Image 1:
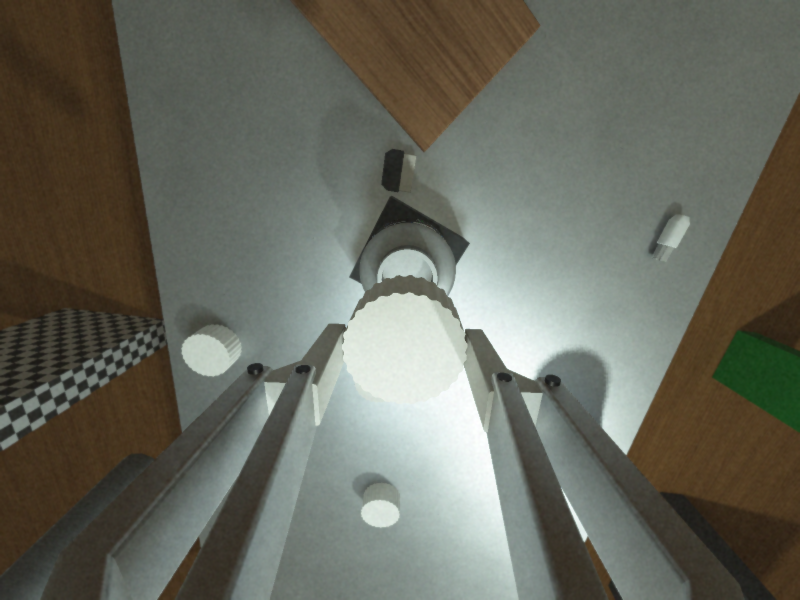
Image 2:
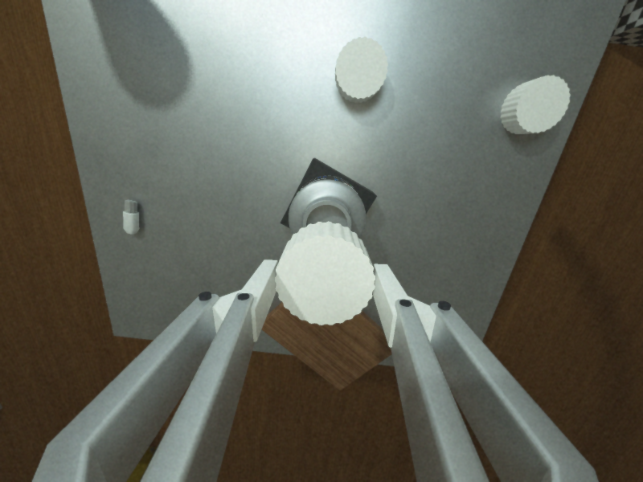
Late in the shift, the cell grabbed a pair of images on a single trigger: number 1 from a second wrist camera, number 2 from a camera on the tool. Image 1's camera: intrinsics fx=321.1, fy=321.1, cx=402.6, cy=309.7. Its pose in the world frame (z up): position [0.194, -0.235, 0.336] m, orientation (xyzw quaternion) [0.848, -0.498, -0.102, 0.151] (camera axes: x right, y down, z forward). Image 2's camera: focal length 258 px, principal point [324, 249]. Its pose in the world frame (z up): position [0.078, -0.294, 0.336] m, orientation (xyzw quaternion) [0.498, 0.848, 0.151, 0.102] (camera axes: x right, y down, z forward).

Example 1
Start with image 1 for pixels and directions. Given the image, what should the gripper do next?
It's lined up and straight, so slide it straight on.
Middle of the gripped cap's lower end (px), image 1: [405, 326]
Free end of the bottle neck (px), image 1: [407, 279]
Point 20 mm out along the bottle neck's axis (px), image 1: [407, 287]
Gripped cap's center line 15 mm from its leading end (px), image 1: [405, 339]
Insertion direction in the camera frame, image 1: [0.02, -0.36, 0.93]
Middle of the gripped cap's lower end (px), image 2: [325, 262]
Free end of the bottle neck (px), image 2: [326, 225]
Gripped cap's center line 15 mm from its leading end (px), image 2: [325, 273]
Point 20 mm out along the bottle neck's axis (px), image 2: [326, 231]
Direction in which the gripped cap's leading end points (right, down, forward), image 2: [0.01, -0.36, 0.93]

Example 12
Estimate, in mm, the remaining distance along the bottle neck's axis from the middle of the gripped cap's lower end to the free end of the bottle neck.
Hard to tell at this size: about 67 to 92 mm. A closer look would settle it.
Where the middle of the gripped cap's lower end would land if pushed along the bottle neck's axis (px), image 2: [326, 225]
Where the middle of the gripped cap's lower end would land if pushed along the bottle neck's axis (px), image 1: [407, 279]

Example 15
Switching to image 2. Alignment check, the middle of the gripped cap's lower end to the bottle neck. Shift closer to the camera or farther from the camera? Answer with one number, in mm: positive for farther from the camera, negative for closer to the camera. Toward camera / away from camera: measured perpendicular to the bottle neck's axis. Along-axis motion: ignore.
+0.1
